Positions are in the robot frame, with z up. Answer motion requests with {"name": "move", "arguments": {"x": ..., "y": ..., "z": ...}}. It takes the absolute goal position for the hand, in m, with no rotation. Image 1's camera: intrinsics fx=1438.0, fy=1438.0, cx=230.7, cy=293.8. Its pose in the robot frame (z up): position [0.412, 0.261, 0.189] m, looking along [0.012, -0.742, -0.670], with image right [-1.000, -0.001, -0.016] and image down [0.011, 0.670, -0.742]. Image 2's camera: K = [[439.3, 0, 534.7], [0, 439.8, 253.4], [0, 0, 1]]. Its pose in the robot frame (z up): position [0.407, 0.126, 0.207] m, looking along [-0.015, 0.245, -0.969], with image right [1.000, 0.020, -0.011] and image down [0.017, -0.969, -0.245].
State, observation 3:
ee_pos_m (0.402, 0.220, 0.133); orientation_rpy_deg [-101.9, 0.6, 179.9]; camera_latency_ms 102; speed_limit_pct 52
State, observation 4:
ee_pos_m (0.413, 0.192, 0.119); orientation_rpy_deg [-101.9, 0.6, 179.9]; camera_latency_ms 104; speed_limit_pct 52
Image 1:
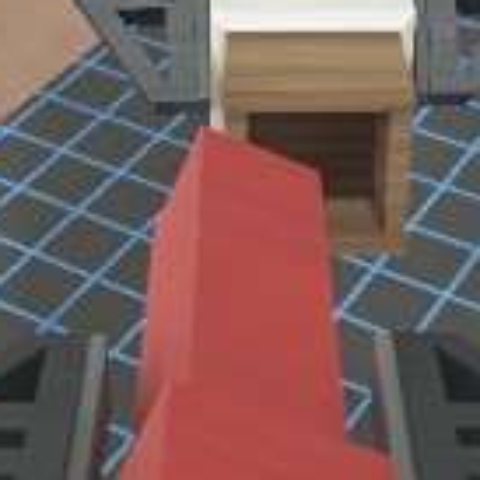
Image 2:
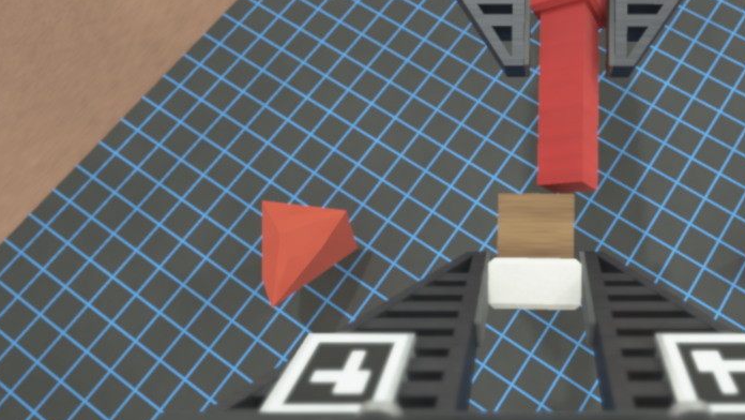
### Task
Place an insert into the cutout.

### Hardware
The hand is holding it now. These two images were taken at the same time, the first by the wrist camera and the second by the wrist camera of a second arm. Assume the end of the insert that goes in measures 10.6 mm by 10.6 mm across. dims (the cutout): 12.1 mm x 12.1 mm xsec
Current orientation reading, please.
[-101.9, 0.6, 179.9]
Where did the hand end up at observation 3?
(0.402, 0.220, 0.133)
